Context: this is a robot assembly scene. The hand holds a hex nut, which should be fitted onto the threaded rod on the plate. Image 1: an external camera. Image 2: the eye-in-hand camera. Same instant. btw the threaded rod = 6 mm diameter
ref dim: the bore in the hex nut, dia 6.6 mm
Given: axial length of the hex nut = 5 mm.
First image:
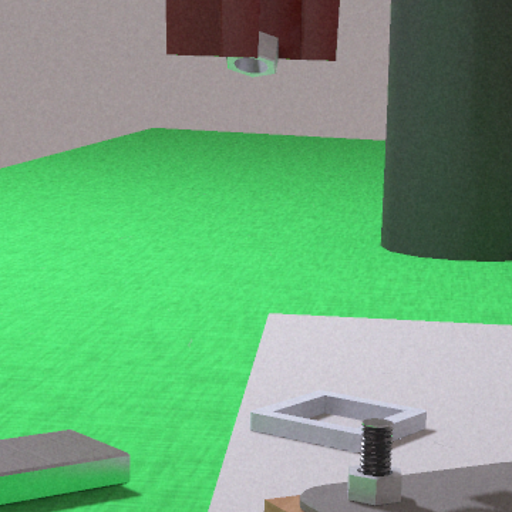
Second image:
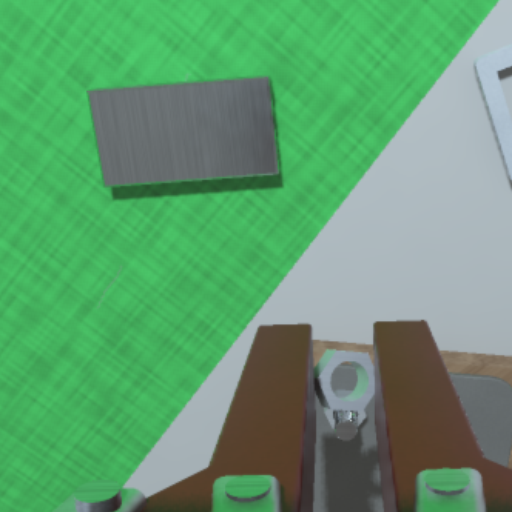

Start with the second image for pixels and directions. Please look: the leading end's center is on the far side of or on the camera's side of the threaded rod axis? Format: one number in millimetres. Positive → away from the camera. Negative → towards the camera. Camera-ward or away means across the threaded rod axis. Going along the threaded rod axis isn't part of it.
-42.7

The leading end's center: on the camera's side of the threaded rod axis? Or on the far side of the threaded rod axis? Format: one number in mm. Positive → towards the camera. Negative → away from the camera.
42.7

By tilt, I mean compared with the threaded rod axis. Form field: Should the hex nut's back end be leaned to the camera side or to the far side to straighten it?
The back end should be leaned 19° to the far side.

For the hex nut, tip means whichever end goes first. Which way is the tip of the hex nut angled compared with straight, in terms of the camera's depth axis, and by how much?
Away from the camera, 19°

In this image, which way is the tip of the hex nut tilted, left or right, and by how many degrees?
Left, 19 degrees

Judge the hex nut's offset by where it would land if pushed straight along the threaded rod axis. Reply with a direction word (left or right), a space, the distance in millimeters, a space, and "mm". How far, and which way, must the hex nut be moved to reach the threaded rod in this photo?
right 1.1 mm

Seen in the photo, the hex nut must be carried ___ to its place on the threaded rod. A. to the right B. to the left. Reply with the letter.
A
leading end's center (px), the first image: (251, 65)
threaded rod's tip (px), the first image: (377, 422)
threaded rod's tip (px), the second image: (346, 431)
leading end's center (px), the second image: (339, 378)
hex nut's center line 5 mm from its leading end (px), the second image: (349, 381)
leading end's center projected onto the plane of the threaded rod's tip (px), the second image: (336, 269)
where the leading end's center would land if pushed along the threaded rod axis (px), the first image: (239, 376)

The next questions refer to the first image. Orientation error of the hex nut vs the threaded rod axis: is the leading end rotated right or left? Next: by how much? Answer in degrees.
left, 4°

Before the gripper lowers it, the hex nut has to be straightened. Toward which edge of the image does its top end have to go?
Left
